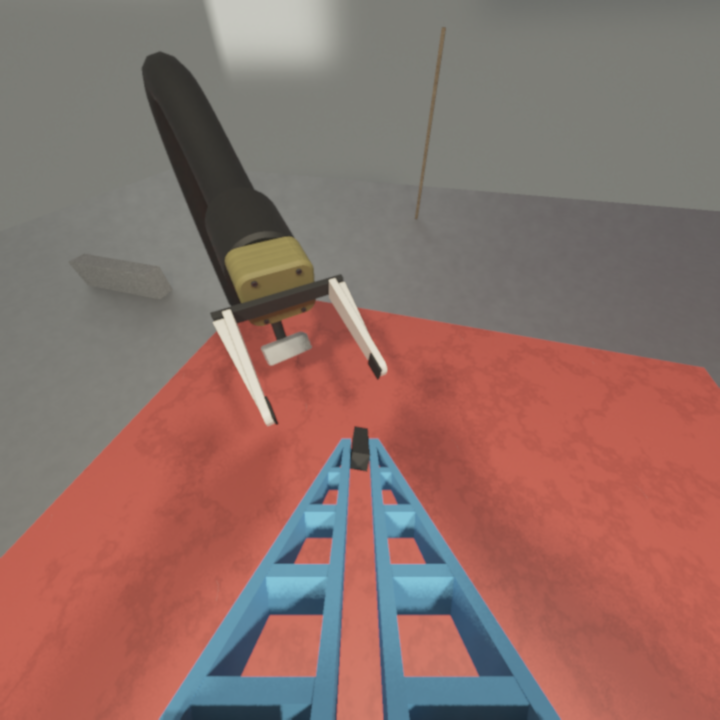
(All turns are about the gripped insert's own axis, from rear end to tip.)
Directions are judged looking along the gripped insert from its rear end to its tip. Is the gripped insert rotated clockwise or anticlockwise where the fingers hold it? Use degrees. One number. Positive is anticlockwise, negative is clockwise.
-10
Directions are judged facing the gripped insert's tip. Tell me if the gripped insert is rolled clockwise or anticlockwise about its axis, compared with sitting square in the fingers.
anticlockwise
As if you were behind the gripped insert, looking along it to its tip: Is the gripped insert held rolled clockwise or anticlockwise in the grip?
clockwise
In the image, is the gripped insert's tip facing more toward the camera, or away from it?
away
